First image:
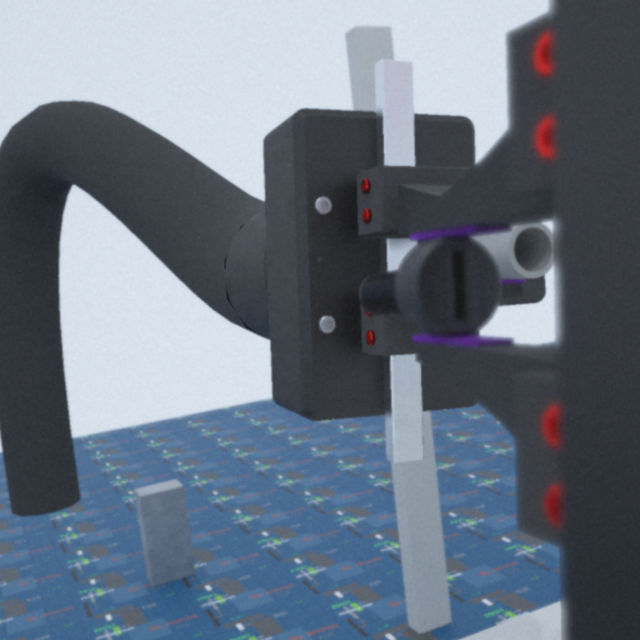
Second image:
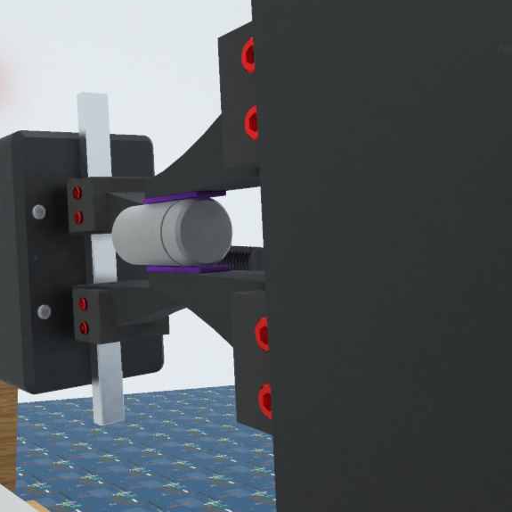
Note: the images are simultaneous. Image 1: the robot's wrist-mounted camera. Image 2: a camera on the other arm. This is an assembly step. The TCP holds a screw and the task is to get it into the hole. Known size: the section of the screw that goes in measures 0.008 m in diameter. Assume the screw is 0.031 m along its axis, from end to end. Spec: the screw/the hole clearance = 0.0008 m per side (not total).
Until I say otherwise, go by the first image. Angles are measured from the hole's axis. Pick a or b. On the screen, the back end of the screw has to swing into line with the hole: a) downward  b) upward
a
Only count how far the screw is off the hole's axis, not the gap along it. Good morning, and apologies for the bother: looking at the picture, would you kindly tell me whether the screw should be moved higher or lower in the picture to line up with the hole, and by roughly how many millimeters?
Higher, by 6.7 mm
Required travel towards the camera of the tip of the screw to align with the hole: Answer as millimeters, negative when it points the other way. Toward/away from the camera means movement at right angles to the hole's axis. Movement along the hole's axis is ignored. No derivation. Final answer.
-40.4
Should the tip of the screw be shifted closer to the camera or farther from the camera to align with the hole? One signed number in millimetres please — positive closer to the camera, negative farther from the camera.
-40.4
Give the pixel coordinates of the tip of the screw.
(378, 294)
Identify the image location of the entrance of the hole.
(533, 249)
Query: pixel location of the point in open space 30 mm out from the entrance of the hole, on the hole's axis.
(631, 239)
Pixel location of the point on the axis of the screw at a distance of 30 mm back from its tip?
(454, 286)
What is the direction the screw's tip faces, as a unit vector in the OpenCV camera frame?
[-0.32, 0.01, 0.95]
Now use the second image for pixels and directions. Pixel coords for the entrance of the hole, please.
(137, 235)
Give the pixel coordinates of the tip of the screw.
(262, 262)
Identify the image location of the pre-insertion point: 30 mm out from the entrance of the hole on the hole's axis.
(78, 238)
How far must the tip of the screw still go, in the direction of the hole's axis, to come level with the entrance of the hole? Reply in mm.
9.3 mm
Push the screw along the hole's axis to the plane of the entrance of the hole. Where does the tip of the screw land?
(289, 263)
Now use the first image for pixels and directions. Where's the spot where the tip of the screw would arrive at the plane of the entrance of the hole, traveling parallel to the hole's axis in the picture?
(359, 295)
